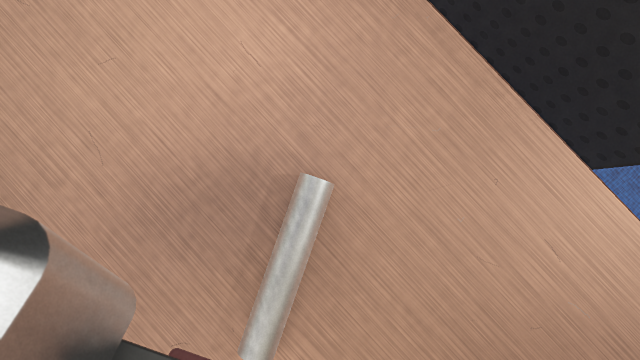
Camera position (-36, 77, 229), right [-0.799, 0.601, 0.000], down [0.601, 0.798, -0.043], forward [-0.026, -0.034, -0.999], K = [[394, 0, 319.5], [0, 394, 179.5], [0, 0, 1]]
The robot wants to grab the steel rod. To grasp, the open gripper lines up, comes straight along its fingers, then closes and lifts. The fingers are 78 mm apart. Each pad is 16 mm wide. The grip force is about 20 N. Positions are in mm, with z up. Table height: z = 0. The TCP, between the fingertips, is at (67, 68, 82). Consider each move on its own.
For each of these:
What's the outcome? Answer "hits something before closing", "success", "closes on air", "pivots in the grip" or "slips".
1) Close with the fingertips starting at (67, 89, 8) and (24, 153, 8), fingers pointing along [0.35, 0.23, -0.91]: success
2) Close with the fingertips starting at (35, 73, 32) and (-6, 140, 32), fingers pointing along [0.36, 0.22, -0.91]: closes on air
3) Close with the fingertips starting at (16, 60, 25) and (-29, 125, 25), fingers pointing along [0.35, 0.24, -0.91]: closes on air
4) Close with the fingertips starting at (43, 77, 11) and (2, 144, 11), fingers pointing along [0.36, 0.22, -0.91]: success
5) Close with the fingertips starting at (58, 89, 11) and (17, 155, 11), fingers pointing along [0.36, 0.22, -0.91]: success
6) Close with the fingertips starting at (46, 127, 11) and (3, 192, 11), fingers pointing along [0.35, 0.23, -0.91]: hits something before closing
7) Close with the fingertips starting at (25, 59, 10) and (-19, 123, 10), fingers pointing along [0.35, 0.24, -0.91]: success
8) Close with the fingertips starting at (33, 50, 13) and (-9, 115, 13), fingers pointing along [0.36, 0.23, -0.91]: success
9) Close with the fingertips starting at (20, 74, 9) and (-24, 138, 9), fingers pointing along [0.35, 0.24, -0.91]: success
